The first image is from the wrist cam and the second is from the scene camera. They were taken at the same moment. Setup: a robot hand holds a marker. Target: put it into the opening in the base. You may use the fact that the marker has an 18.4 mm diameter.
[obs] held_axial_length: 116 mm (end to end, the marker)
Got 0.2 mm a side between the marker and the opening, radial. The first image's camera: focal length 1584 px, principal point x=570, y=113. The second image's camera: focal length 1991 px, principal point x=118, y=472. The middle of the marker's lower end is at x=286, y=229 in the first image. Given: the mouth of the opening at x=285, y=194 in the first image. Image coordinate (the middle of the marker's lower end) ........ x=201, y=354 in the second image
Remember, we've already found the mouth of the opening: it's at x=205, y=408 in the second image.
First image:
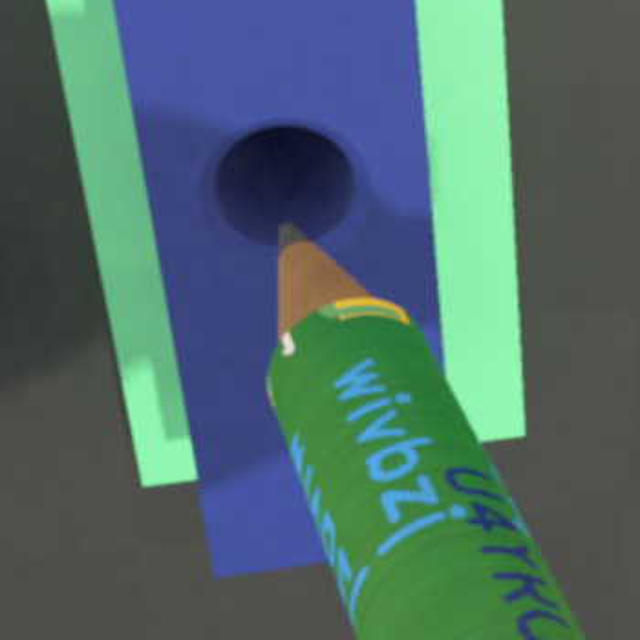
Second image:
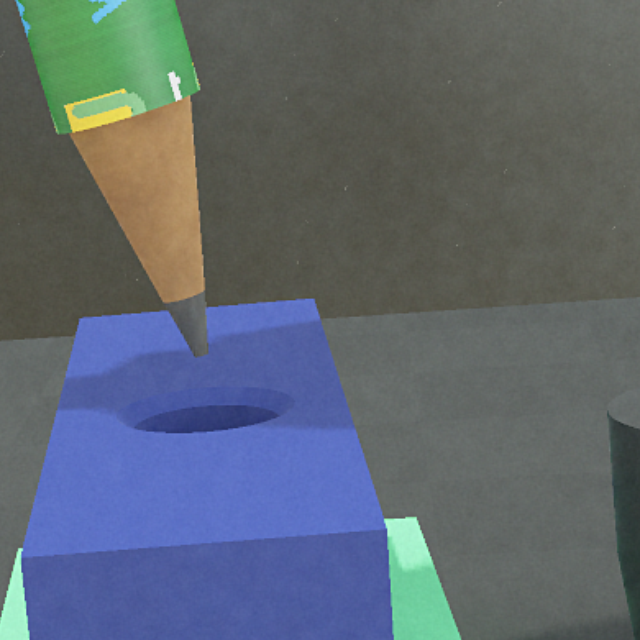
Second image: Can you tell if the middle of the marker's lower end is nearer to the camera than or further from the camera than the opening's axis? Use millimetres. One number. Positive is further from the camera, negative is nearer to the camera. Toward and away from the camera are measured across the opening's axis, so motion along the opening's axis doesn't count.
1.3
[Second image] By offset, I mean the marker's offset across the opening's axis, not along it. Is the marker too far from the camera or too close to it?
Too far from the camera, by 1.3 mm.
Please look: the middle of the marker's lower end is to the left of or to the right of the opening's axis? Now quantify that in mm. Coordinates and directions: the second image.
right, 0.1 mm
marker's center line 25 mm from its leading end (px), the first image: x=333, y=333
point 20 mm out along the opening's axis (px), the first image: x=287, y=275
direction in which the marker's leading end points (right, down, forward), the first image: [-0.37, -0.43, 0.83]
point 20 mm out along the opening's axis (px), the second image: x=192, y=254
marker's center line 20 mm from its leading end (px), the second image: x=156, y=204
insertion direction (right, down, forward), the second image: [0.09, 0.96, 0.27]
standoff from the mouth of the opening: 6.8 mm
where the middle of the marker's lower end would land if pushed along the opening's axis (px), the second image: x=205, y=406
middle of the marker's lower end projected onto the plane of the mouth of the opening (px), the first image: x=285, y=203
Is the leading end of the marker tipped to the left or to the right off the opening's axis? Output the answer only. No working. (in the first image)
left
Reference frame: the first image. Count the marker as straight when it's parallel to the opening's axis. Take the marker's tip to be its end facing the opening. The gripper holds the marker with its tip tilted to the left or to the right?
The tip is tilted to the left.
